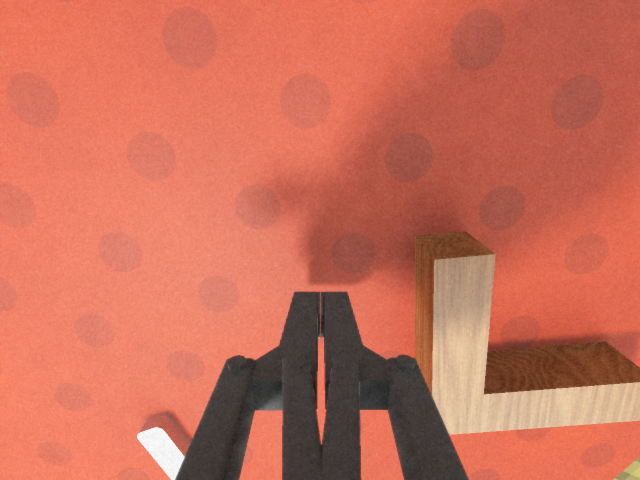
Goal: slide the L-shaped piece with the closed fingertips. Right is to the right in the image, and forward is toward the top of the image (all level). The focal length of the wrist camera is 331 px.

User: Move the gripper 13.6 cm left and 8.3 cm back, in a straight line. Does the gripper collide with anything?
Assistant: No

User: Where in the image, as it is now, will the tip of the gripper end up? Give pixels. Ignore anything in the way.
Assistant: (26, 460)

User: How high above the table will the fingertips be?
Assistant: 1.5 cm

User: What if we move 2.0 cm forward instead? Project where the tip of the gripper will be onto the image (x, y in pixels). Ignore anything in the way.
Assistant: (320, 252)
